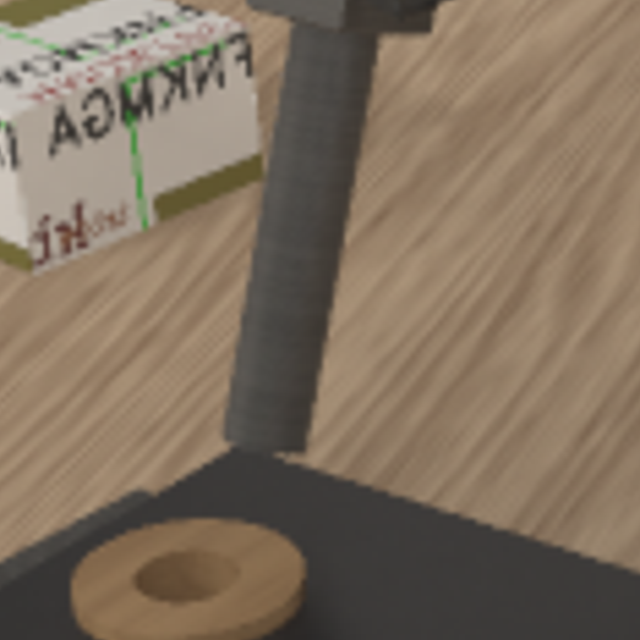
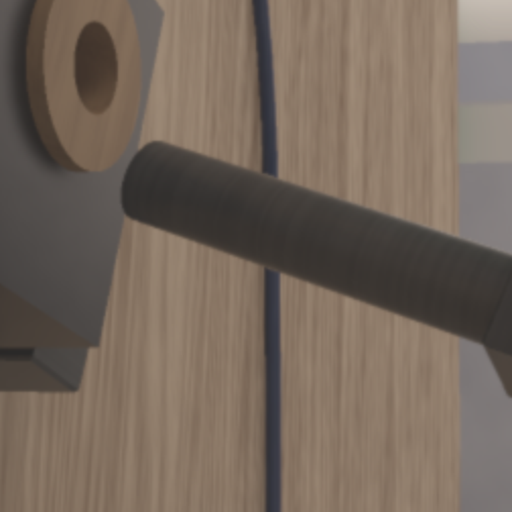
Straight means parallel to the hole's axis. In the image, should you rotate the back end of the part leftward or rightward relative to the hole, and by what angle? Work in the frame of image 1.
Leftward, 16.0°
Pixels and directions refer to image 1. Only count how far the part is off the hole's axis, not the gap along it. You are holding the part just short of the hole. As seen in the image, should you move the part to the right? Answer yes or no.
No
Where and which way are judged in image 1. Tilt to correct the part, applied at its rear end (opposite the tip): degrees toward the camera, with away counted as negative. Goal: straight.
11.9°
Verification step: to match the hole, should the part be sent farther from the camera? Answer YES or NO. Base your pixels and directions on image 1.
NO
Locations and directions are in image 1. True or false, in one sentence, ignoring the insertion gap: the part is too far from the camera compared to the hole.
True, it is too far from the camera.
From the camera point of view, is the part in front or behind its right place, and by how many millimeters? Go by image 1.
Behind, 11 mm
